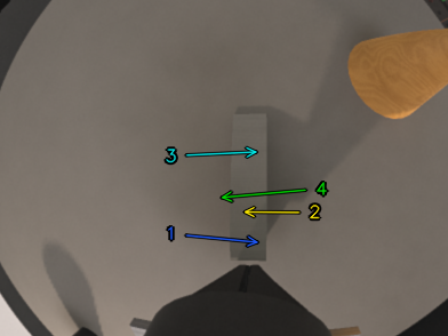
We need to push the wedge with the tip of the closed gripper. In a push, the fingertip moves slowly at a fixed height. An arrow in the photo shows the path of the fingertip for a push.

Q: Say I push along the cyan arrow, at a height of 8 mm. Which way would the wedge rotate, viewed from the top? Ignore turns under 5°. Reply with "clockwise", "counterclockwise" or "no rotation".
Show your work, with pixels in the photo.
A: The push goes from [186, 155] to [255, 151].
In the photo, it goes mostly right.
The center of mass is at [249, 199].
The push's line passes above the center of mass.
Pushing right, above the center of mass, turns it clockwise.
Answer: clockwise
